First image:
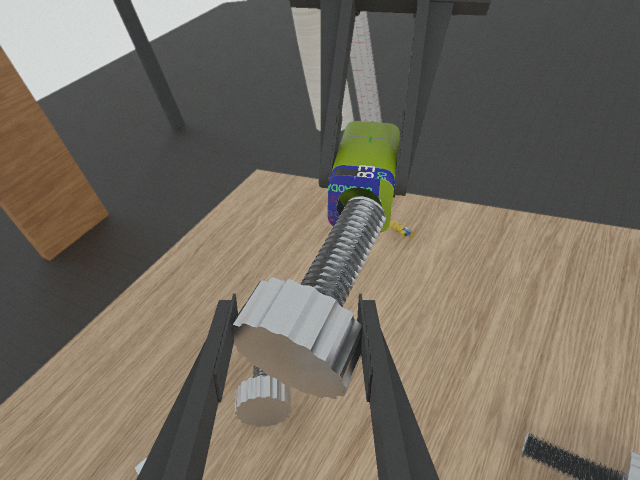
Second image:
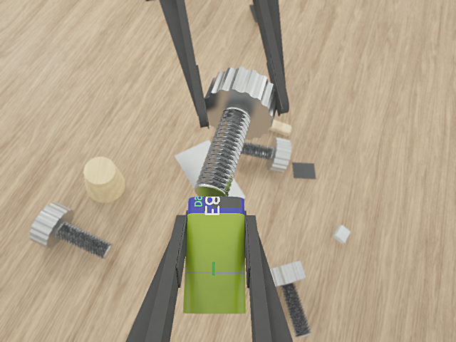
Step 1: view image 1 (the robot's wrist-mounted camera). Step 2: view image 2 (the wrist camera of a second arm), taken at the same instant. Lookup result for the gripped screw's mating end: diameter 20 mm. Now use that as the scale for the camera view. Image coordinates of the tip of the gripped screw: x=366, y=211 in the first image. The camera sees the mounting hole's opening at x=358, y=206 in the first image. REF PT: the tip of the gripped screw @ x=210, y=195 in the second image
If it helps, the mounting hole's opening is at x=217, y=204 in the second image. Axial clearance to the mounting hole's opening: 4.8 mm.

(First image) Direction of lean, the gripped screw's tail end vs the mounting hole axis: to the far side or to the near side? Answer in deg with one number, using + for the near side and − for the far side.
-13

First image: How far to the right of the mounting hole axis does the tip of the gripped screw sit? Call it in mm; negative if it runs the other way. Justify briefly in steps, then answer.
Leading end at x=366, y=211, mounting hole at x=358, y=206
Gap along the axis ≈ 4.8 mm
Pushed straight in, it lands at x=367, y=205
Its miss has a component of 8.3 px right
Scale that way ≈ 2.16 px/mm
Offset = 8.3 / 2.16 = 3.8 mm
=> 3.8

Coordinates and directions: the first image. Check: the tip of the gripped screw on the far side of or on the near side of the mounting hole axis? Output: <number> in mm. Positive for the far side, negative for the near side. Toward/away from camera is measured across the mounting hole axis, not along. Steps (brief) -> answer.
The first image: leading end at x=366, y=211, mounting hole at x=358, y=206
The second image: leading end at x=210, y=195, mounting hole at x=217, y=204
Let g be the gap along the axis, d the offset away from the first image's camera, and s the offset to the right in the first image
s ≈ 3.8 mm
In the first image it looks 1.3 mm out along the axis: 0.59 g + 0.81 d - 0.01 s = 1.3
In the second image it looks 5.0 mm out along the axis: 0.97 g - 0.24 d - 0.03 s = 5.0
Solving: g = 4.8 mm, d = -1.9 mm
=> -1.9
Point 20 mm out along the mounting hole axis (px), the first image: x=353, y=233
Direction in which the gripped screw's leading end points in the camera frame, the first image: [0.42, -0.72, 0.55]
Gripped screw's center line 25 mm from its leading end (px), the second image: x=222, y=159
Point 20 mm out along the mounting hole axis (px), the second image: x=217, y=170
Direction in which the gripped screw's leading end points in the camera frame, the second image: [-0.26, 0.82, -0.51]
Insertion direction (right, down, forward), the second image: [-0.01, 0.94, -0.34]
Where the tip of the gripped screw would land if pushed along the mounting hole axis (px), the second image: x=210, y=203
